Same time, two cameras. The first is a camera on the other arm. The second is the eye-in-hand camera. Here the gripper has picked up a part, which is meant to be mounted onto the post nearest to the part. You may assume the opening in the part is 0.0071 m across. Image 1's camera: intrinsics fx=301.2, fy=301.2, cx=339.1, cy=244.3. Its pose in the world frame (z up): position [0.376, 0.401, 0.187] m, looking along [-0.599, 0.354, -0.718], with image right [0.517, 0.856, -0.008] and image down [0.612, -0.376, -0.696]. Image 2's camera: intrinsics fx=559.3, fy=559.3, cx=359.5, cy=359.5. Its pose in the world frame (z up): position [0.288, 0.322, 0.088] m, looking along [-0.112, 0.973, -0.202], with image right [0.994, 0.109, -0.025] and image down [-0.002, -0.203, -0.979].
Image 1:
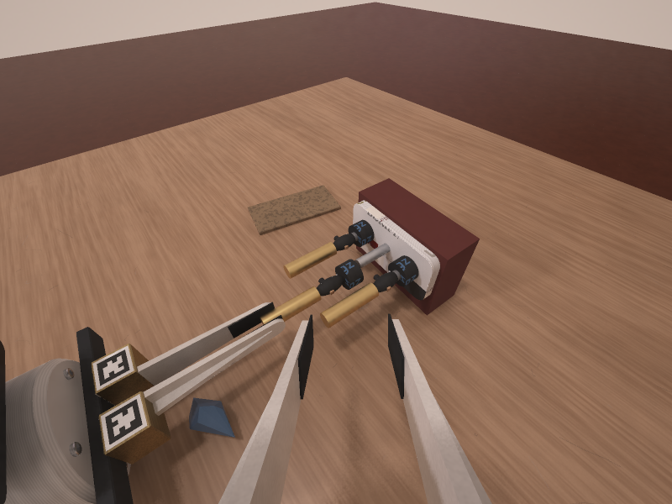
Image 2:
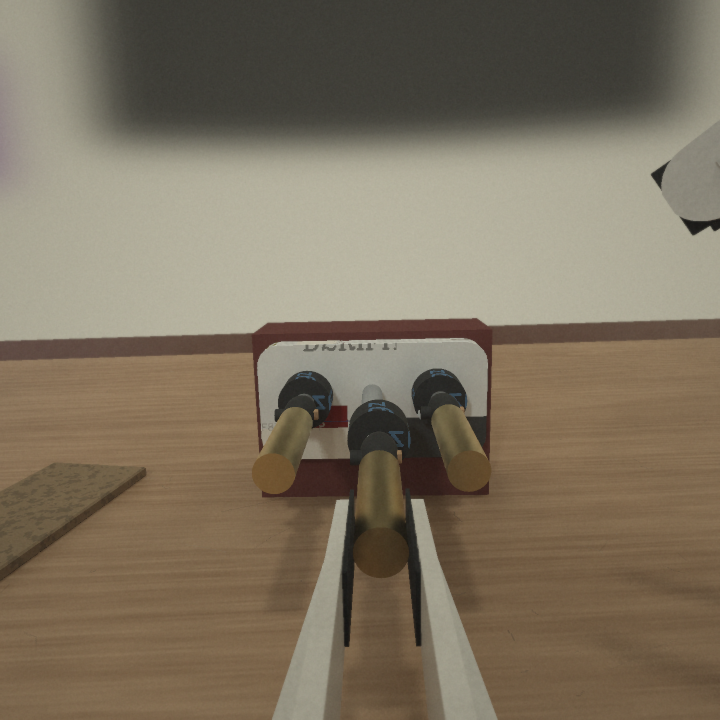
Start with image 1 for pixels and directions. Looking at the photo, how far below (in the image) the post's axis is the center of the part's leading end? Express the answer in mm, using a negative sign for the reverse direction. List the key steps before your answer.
Leading end at (355,270), post at (357,264)
Gap along the axis ≈ 2.8 mm
Pushed straight on, it lands at (359,268)
Its miss has a component of 4.4 px down in the image
Scale that way ≈ 1.56 px/mm
Offset = 4.4 / 1.56 = 2.8 mm
Answer: 2.8

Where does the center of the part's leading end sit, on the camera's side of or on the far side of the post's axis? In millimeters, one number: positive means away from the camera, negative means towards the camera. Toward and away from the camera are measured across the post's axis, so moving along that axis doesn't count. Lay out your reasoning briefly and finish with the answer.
Image 1: leading end at (355,270), post at (357,264)
Image 2: leading end at (378,427), post at (371,417)
Let g be the gap along the axis, d the offset away from image 1's camera, and s the offset downward in image 1
s ≈ 2.8 mm
In image 1 it looks 2.9 mm out along the axis: 0.91 g + 0.42 d = 2.9
In image 2 it looks 2.9 mm out along the axis: 0.3 g + 0.82 d + 0.48 s = 2.9
Solving: g = 2.8 mm, d = 0.9 mm
Answer: 0.9

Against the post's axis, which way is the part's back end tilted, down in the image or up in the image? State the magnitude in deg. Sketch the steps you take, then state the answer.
Leading end at (355,270)
50 mm back along its center line: (287,310)
If it were straight, that would be at (286,310)
The difference has a component of 0.1 px down in the image
At about 1.75 px/mm, that's 0.1 / 1.75 = 0.1 mm
Its back end leans asin(0.1 / 50) = 0° that way
Answer: 0 deg

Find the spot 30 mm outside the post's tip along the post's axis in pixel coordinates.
(318,286)

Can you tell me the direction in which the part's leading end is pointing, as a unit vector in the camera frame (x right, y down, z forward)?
[0.81, -0.43, 0.40]

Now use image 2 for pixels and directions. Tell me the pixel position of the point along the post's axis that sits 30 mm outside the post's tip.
(371,456)

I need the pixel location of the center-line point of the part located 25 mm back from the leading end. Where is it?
(379,461)

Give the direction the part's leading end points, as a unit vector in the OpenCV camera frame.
[0.03, -0.21, 0.98]

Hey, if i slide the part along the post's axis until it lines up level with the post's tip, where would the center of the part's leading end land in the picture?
(378,424)

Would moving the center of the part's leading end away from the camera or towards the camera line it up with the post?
towards
